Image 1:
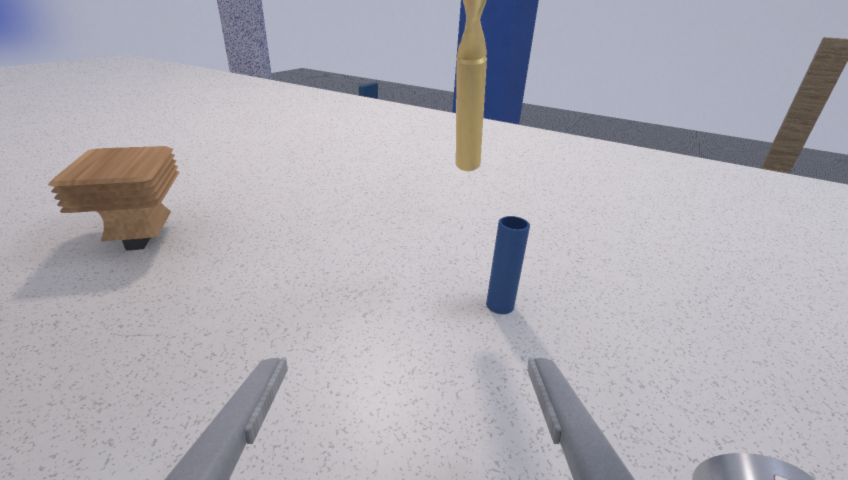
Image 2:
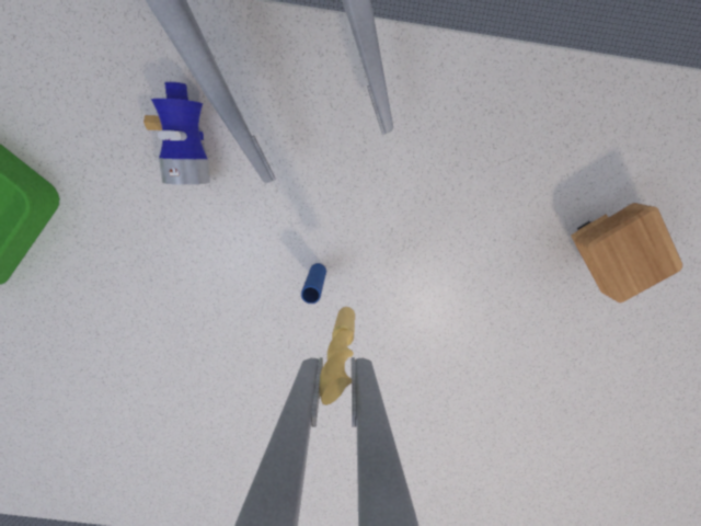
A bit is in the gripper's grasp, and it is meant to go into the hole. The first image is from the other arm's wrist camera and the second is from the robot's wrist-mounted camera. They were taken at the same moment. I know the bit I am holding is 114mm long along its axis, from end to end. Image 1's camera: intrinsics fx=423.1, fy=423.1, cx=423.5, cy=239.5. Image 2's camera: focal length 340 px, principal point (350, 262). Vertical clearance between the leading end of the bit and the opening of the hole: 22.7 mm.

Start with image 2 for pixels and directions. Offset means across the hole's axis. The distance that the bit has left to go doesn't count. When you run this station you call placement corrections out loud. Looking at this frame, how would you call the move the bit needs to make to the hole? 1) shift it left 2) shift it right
1
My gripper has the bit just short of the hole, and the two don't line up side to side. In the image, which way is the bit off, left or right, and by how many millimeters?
Right, 26.6 mm
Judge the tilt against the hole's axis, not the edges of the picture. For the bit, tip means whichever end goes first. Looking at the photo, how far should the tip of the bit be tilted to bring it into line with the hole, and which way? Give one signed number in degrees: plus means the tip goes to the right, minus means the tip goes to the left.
-3°
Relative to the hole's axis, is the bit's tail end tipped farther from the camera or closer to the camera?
closer
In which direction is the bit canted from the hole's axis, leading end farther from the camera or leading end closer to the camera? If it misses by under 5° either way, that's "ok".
farther
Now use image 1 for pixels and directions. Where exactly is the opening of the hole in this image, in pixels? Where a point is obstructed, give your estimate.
(514, 222)
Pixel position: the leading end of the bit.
(468, 165)
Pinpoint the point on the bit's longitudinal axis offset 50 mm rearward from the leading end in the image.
(471, 59)
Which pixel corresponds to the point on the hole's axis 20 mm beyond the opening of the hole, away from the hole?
(521, 183)
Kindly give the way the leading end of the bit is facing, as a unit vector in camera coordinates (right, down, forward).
[0.05, 0.71, 0.71]
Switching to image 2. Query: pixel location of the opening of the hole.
(310, 295)
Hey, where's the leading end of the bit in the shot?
(346, 314)
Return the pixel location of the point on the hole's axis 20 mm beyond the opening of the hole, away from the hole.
(307, 307)
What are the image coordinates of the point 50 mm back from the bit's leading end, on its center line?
(343, 336)
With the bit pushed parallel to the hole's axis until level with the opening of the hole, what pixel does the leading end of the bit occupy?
(347, 300)
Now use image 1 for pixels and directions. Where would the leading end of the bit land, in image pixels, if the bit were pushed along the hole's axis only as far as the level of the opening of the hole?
(463, 208)
